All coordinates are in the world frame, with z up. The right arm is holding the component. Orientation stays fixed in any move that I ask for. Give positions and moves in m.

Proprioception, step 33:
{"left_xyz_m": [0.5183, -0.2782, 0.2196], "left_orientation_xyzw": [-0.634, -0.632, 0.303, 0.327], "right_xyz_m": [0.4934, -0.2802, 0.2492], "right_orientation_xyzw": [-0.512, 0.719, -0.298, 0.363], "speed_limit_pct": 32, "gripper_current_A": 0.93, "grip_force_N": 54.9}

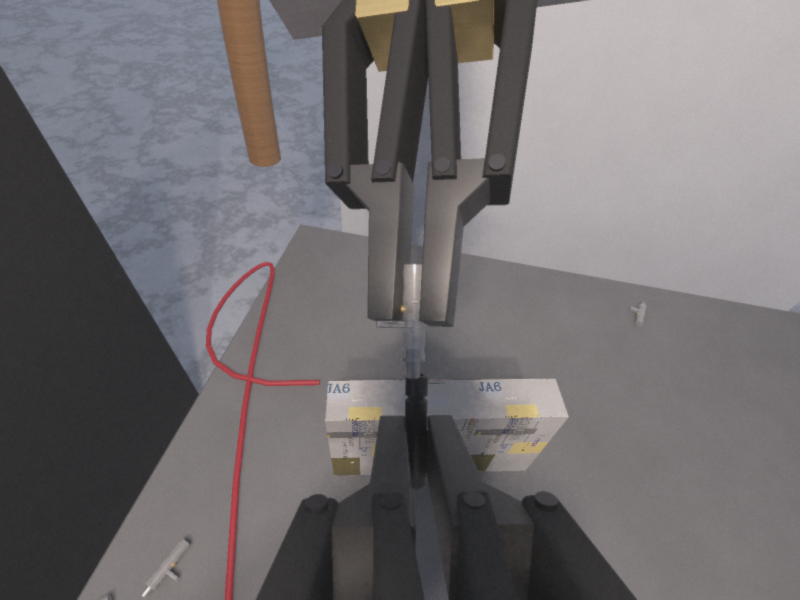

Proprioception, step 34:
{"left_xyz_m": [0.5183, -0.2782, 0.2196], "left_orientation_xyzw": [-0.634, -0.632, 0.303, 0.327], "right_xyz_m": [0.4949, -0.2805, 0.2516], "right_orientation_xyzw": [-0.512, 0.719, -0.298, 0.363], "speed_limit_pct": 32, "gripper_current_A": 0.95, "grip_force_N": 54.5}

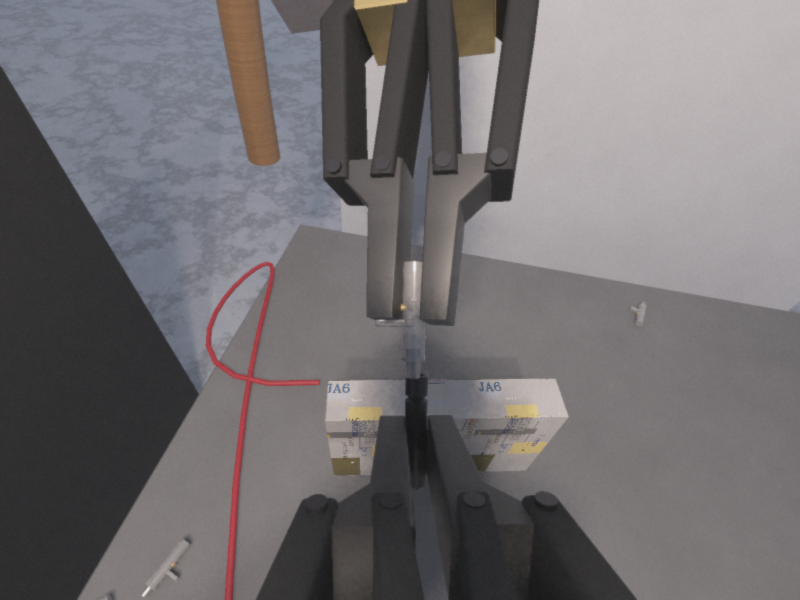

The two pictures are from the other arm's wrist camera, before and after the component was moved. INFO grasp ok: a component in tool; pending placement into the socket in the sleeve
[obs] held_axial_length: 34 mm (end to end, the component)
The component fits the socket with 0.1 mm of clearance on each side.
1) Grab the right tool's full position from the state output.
[0.4949, -0.2805, 0.2516]
